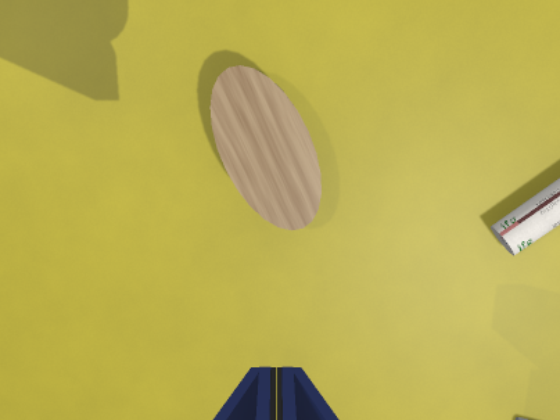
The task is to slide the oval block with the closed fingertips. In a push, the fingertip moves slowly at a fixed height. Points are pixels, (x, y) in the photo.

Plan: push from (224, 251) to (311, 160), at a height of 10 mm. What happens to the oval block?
It slides, and turns counterclockwise by about 50° (seen from above).
